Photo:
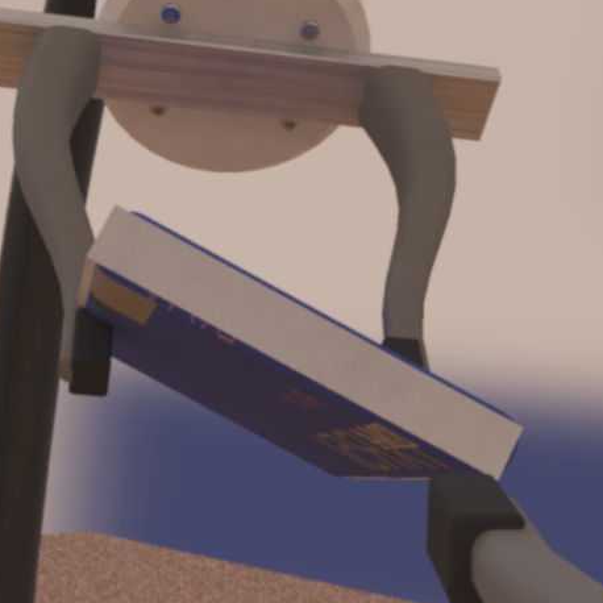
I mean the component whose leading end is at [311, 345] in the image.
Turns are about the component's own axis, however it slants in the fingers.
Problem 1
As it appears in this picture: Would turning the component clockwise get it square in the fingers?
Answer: no
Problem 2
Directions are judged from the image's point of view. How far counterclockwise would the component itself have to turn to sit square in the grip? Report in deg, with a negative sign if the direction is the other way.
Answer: 23
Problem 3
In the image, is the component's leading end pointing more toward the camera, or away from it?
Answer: toward
